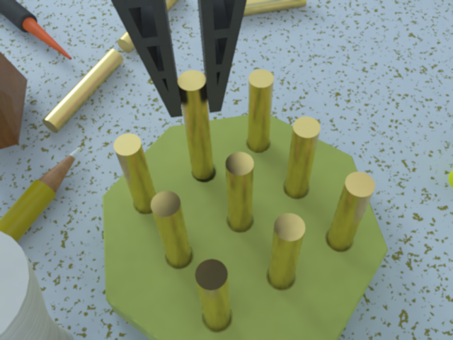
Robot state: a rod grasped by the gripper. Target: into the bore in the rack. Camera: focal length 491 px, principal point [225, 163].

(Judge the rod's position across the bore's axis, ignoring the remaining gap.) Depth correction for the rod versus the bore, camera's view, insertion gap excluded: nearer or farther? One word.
nearer
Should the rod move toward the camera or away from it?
toward
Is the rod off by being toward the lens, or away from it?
Away from the lens, 1.0 mm.
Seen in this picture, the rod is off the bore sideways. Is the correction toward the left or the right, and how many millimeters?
Toward the right, 0.7 mm
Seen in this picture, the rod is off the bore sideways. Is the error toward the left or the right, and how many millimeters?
Toward the left, 0.7 mm
